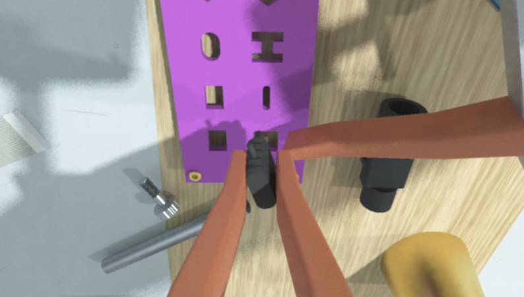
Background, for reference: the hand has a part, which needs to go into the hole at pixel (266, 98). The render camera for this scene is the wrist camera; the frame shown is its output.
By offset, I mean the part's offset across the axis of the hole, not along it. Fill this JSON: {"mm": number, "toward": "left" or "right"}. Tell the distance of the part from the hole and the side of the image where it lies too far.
{"mm": 1.9, "toward": "left"}

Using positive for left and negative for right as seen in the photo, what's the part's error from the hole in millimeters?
+1.9 mm

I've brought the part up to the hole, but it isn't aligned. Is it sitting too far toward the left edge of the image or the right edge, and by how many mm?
The left edge, 1.9 mm

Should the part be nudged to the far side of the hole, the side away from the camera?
No

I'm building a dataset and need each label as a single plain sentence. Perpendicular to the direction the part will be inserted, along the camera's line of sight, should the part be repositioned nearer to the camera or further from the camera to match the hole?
It should be repositioned nearer to the camera.

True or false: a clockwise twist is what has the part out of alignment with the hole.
False

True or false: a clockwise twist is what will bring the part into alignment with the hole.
True

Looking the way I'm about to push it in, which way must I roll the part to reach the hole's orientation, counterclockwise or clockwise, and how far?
Clockwise, 18°.

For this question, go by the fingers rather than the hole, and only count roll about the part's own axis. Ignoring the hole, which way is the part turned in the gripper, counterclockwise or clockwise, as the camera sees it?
It's turned counterclockwise in the gripper.

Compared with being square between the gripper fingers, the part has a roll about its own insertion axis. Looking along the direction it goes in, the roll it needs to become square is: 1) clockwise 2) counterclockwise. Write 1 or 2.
1
